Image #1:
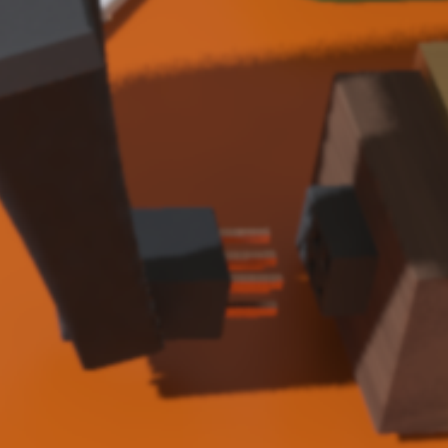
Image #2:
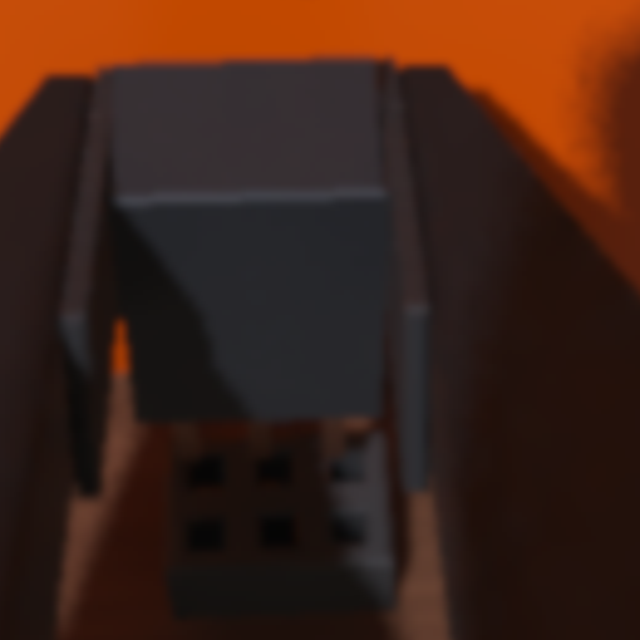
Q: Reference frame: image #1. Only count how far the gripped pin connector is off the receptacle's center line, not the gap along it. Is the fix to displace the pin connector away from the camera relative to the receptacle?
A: No
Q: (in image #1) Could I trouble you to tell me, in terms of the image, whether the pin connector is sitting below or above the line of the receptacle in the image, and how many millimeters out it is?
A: Below, 2.7 mm
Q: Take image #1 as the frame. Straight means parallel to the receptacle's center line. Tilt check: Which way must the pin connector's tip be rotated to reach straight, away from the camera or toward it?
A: The tip must be rotated 1.9° away from the camera.
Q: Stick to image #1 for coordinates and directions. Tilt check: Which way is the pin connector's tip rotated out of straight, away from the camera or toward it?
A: The tip is rotated 1.9° toward the camera.
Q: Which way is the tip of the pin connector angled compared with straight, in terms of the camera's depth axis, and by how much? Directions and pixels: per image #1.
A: Toward the camera, 1.9°
